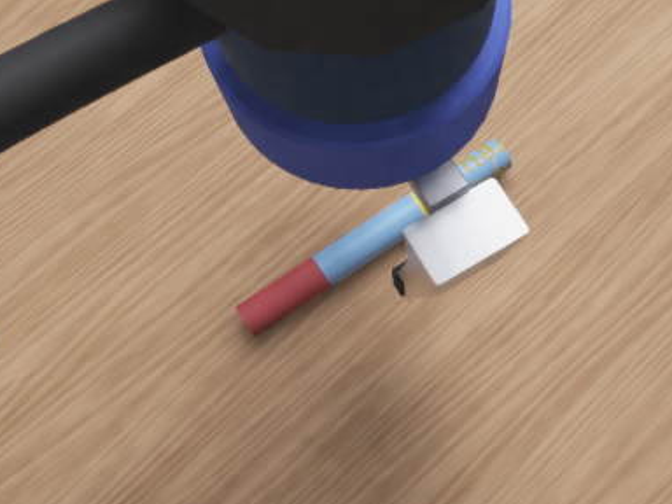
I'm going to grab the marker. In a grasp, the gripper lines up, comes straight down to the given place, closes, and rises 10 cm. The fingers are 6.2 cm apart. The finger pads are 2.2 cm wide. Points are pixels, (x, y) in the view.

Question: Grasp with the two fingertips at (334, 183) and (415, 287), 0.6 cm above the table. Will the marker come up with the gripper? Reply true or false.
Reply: true
